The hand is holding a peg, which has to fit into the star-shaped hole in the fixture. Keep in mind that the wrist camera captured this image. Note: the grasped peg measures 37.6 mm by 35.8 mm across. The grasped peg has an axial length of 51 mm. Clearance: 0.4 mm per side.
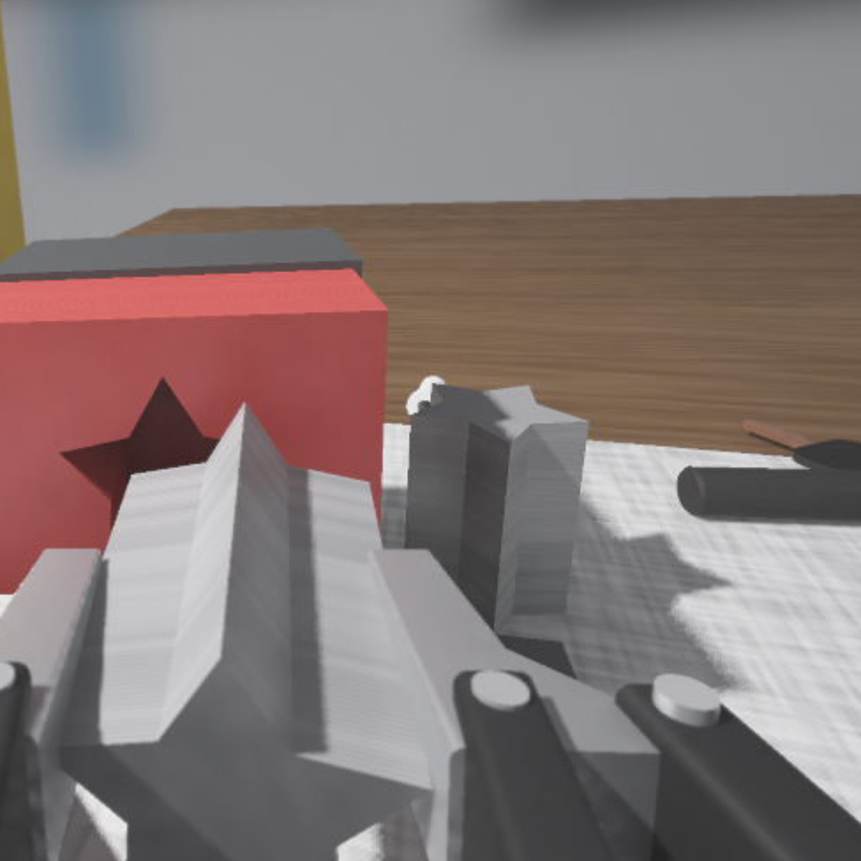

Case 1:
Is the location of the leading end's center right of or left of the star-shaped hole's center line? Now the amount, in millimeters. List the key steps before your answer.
Leading end at (247, 510), star-shaped hole at (168, 483)
Gap along the axis ≈ 11.2 mm
Pushed straight in, it lands at (245, 477)
Its miss has a component of 76.5 px right
Scale that way ≈ 5.61 px/mm
Offset = 76.5 / 5.61 = 13.6 mm
Final answer: 13.6 mm right
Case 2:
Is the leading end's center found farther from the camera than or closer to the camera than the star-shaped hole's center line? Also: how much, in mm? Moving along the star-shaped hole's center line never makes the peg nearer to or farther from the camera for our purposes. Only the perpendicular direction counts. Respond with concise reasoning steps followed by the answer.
Leading end at (247, 510), star-shaped hole at (168, 483)
Gap along the axis ≈ 11.2 mm
Pushed straight in, it lands at (245, 477)
Its miss has a component of 9.6 px closer to the camera
Scale that way ≈ 5.03 px/mm
Offset = 9.6 / 5.03 = 1.9 mm
Final answer: 1.9 mm closer
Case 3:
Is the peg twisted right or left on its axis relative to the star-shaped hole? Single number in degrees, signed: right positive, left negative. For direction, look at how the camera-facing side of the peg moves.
0
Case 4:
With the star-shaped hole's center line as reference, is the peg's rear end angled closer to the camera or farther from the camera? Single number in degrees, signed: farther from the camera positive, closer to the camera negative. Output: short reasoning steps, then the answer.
Leading end at (247, 510)
50 mm back along its center line: (227, 804)
If it were straight, that would be at (267, 778)
The difference has a component of 32.0 px farther from the camera
At about 7.88 px/mm, that's 32.0 / 7.88 = 4.1 mm
Its rear end leans asin(4.1 / 50) = 5° that way, so its leading end points closer to the camera
Final answer: 5
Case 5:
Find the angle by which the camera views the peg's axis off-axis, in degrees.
35
